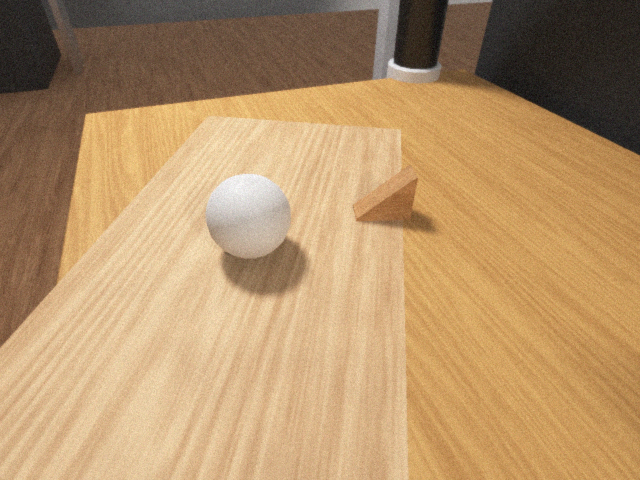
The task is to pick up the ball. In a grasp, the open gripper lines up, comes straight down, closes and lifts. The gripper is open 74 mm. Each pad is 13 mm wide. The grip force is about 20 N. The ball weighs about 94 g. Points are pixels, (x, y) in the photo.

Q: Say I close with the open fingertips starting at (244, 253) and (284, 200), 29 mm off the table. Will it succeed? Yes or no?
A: Yes
